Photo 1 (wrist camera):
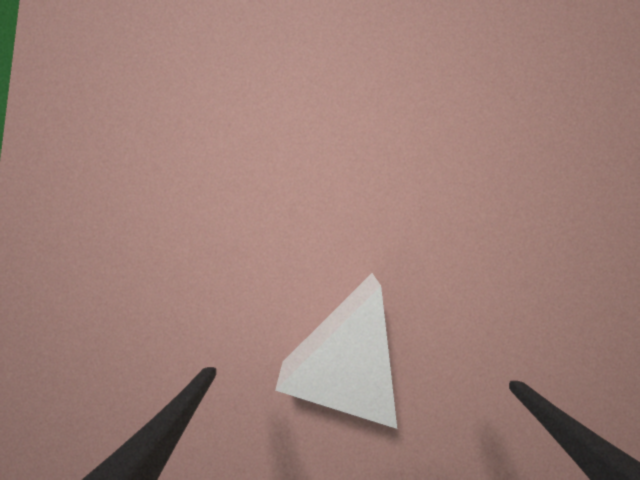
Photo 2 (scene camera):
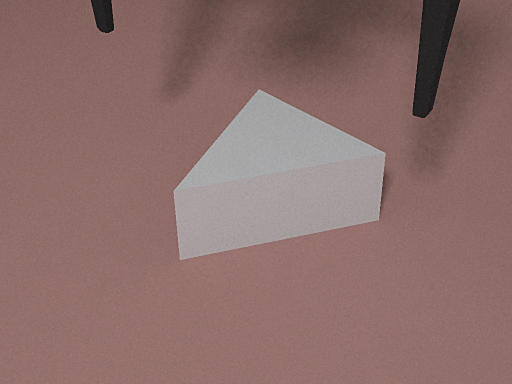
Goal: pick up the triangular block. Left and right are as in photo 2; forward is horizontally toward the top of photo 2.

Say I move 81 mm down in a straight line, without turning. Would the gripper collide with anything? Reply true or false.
true
